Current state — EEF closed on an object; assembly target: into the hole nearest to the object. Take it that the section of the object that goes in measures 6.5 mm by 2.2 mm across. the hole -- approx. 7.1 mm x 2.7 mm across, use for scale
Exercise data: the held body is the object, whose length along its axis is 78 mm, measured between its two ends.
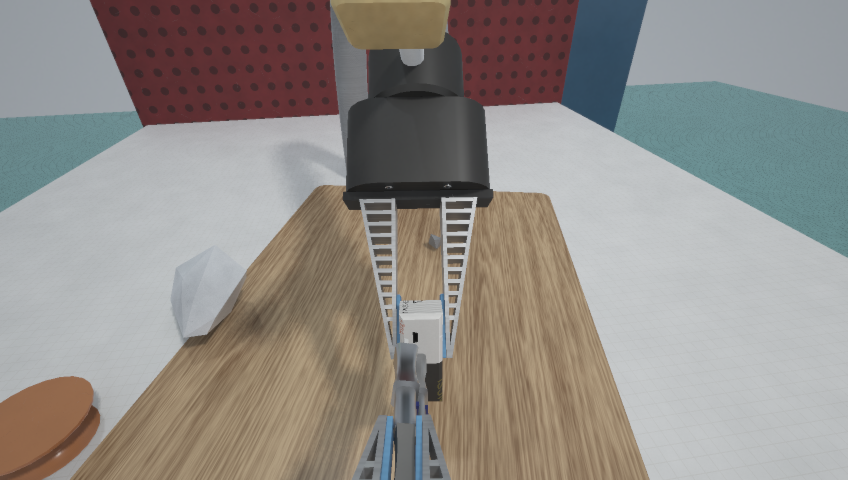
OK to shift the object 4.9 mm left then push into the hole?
Not yet. That move goes the wrong way. Turn the object 9 degrees counterclockwise, as seen from its back end. Shift the object 4.9 mm right. Then guide it straight in.
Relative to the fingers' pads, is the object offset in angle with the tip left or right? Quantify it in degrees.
Left, 2 degrees
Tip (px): (405, 343)
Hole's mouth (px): (415, 337)
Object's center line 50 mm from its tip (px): (404, 423)
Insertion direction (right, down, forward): [-0.02, -0.33, 0.94]
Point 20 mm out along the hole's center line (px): (415, 362)
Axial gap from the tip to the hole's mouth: 5.3 mm
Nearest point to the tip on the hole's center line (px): (415, 343)
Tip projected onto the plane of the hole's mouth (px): (405, 337)
